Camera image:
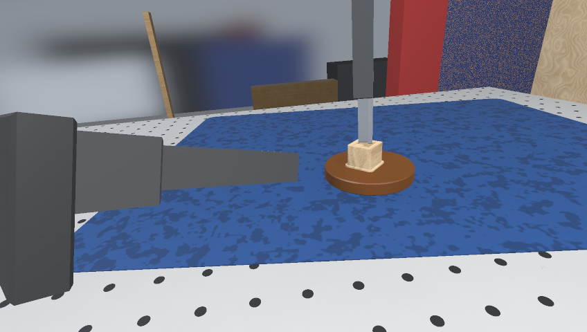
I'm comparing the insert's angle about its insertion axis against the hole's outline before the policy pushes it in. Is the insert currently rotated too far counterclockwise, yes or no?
Yes.
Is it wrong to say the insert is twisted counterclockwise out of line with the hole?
No
